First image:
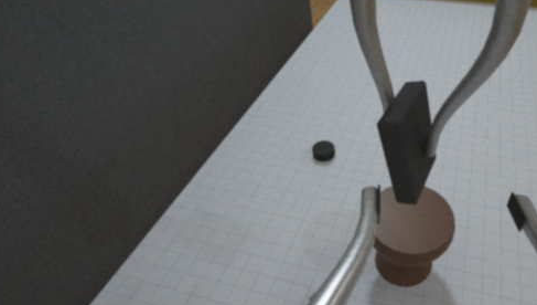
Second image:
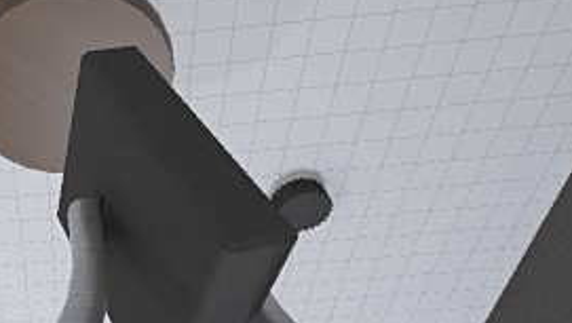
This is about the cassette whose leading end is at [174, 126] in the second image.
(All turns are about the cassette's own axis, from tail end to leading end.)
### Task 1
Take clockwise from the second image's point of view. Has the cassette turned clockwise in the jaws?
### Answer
no
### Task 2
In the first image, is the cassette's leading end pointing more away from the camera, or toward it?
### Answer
toward
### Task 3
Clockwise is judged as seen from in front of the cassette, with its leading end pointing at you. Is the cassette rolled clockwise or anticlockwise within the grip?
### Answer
anticlockwise
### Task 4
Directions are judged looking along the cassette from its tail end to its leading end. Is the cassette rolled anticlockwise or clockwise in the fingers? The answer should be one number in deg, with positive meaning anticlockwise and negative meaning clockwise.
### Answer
-19
